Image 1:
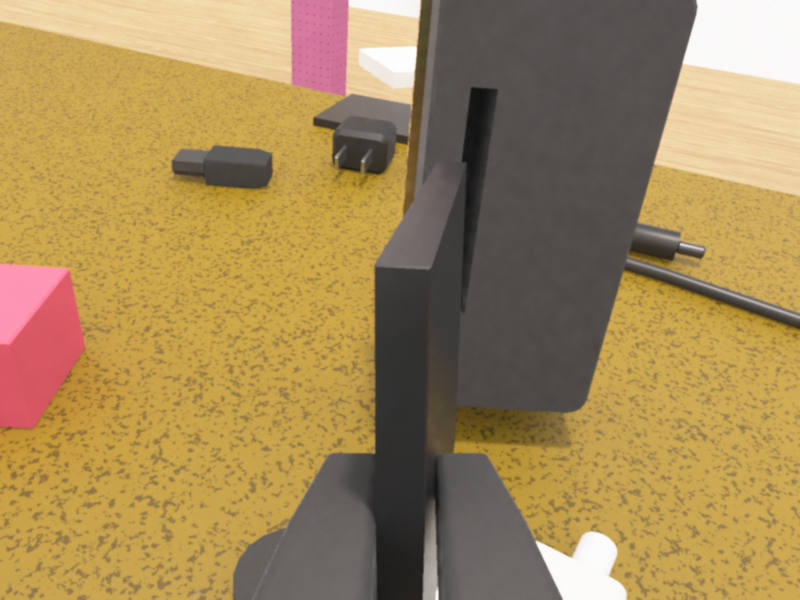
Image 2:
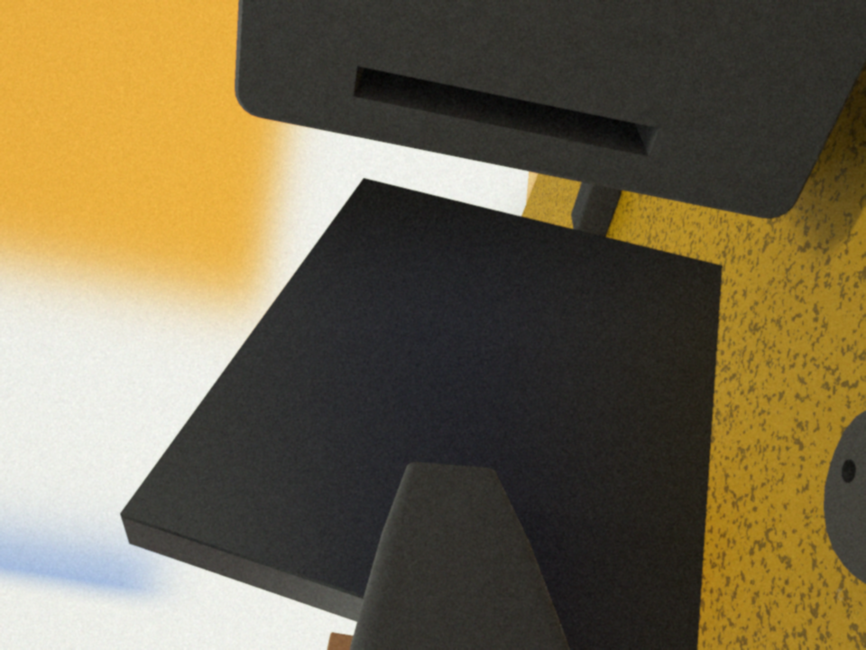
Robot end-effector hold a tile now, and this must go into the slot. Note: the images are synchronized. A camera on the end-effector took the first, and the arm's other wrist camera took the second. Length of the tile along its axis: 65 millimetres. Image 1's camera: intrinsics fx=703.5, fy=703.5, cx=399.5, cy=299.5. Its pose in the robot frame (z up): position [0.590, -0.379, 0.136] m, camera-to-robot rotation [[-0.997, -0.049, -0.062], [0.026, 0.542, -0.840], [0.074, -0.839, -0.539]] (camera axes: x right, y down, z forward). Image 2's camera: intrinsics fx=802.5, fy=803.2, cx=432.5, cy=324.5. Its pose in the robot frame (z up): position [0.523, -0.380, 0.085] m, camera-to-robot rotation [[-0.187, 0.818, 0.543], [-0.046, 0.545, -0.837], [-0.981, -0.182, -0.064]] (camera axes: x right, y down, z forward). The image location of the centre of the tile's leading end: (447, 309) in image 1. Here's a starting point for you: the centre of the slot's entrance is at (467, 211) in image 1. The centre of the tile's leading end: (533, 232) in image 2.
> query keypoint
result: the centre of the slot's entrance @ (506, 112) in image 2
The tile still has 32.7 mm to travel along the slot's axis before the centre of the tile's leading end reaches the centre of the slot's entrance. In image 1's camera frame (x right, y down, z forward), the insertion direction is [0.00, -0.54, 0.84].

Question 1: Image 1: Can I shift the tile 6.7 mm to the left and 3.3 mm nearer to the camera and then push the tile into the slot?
Not yet. That move goes the wrong way. Tilt the tile's tail end 5 degrees to the right and 15 degrees further from the camera, pivoting on its leading end. Roll it 5 degrees clockwise, as seen from its tail end. Move the tile 6.7 mm to the right and 3.3 mm nearer to the camera. Then slide it straight in.
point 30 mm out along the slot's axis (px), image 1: (479, 281)
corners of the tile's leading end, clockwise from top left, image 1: (437, 161), (466, 162), (455, 438), (430, 436)
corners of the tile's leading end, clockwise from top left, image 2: (363, 176), (722, 264), (711, 291), (363, 204)
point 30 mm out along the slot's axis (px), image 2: (511, 184)
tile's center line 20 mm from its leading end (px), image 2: (501, 316)
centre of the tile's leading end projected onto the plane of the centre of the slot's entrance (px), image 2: (524, 147)
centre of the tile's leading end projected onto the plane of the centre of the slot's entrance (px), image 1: (439, 228)
